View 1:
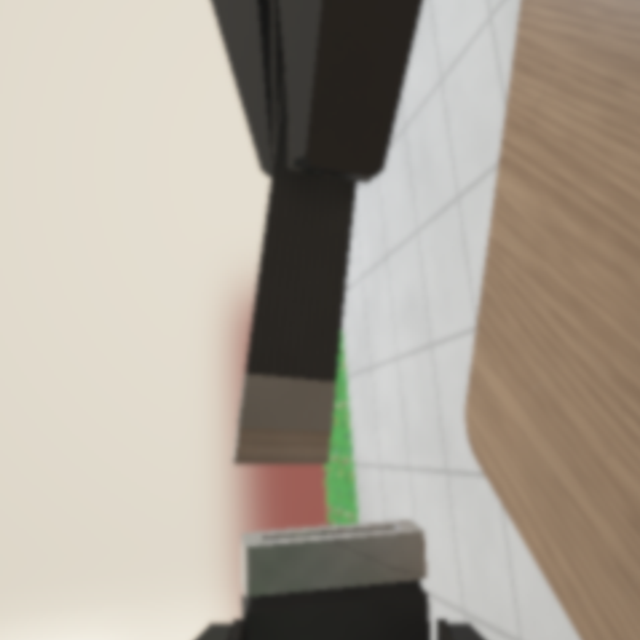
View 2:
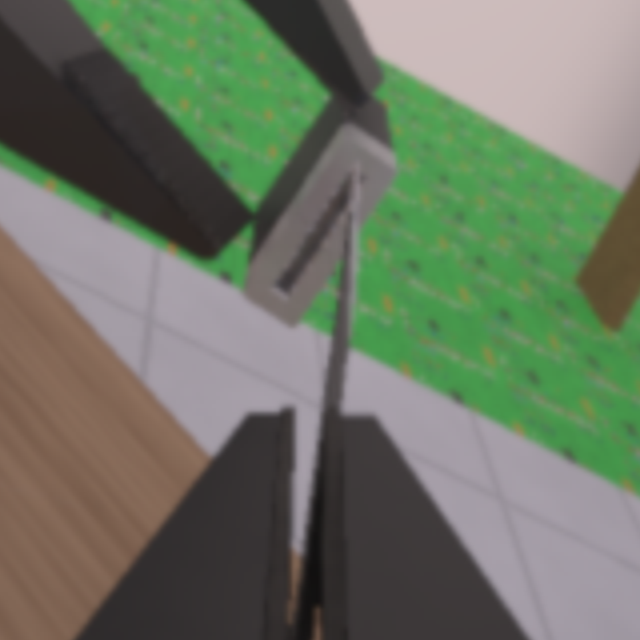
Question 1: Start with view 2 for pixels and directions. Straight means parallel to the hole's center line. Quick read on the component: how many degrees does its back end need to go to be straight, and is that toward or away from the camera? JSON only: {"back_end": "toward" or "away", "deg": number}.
{"back_end": "toward", "deg": 6.6}
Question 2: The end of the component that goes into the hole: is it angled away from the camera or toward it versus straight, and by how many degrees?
Toward the camera, 6.6°
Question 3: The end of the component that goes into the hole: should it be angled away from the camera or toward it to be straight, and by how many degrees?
Away from the camera, 6.6°
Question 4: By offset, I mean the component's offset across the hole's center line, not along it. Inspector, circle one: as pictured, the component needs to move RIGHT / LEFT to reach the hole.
Left
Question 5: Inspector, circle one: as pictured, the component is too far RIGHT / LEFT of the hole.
Right
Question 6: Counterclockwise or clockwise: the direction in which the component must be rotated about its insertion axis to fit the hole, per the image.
clockwise
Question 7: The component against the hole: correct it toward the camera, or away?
away
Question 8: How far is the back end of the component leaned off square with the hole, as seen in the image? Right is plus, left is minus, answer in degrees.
-5.5°
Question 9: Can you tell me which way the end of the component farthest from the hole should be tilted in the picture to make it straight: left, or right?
Right
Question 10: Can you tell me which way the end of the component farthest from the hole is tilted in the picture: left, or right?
Left
